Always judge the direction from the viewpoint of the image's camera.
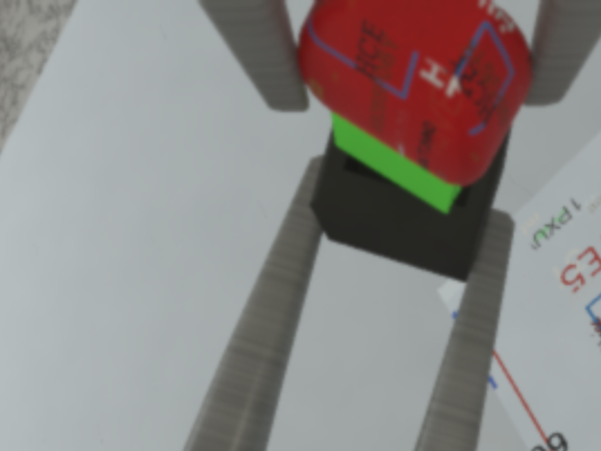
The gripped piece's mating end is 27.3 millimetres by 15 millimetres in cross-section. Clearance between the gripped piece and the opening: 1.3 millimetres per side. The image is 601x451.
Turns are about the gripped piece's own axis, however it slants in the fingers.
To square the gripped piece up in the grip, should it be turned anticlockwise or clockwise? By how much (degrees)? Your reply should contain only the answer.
31° anticlockwise
